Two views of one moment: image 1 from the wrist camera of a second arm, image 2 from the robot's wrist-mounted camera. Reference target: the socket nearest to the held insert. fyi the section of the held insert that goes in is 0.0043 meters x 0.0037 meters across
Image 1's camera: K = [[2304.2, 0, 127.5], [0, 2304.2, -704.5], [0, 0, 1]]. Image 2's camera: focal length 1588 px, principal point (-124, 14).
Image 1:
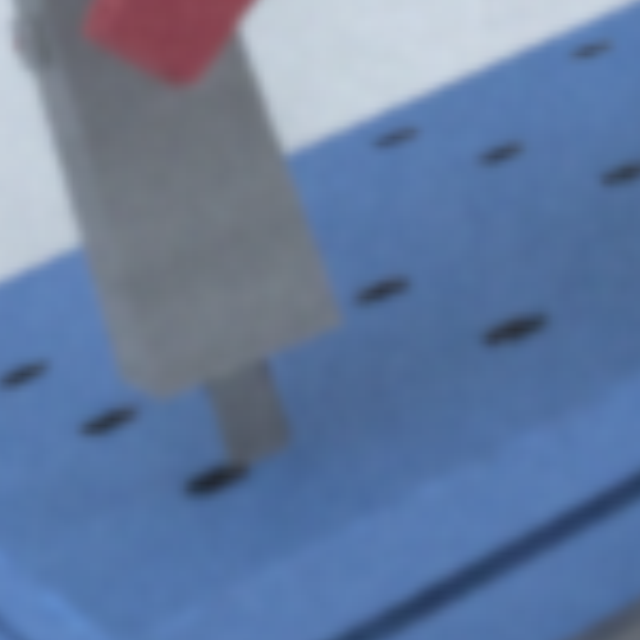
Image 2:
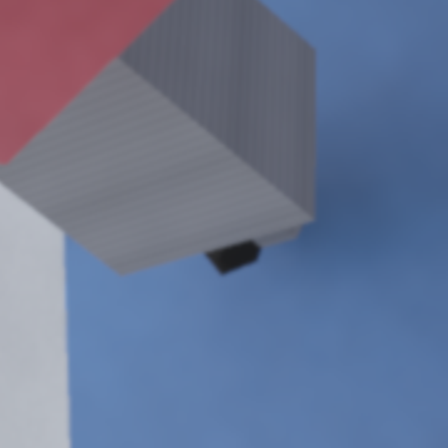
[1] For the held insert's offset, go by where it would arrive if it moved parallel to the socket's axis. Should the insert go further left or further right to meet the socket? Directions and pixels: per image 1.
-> left

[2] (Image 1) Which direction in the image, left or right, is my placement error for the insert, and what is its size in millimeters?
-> Right, 3.1 mm

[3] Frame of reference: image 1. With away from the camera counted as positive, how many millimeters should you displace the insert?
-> -0.9 mm

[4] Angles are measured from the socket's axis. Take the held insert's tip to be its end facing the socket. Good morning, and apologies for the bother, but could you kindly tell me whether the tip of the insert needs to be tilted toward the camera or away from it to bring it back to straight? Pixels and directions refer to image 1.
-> Away
